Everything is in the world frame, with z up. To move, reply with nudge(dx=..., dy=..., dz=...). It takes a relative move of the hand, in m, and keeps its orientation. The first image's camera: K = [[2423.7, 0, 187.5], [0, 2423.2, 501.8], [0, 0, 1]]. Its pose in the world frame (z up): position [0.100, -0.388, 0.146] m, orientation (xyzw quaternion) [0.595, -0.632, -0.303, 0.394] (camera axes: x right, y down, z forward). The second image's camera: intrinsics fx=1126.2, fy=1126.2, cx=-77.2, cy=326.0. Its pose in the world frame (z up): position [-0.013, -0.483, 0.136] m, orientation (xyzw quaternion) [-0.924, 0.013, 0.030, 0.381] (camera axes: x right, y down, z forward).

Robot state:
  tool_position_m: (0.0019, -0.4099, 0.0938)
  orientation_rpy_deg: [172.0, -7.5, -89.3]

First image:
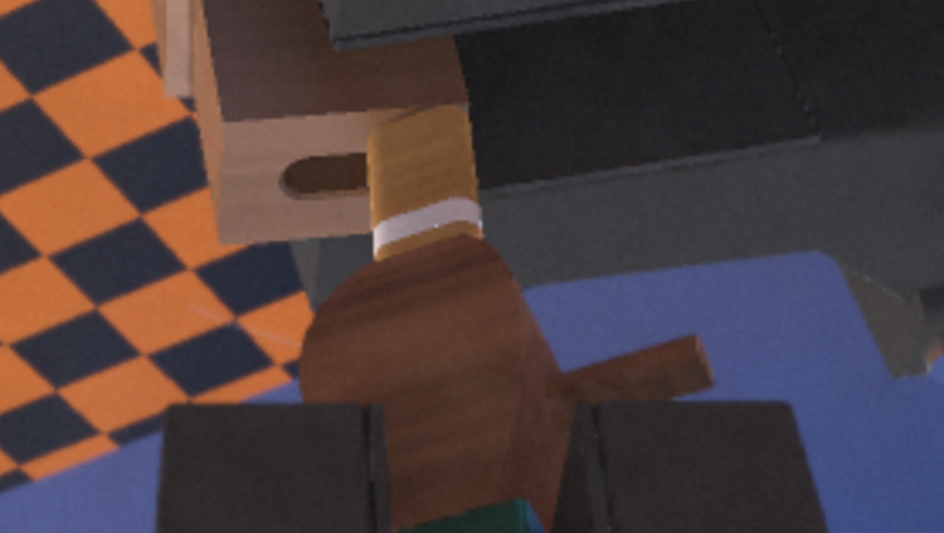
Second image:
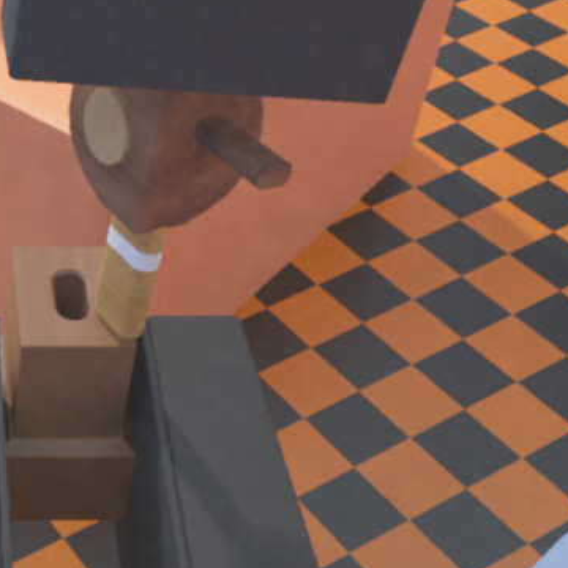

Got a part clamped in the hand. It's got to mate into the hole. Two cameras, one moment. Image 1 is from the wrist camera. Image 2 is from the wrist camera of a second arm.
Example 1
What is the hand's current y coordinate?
-0.4099 m
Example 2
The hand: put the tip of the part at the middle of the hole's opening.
nudge(dx=-0.0036, dy=0.0038, dz=-0.0002)
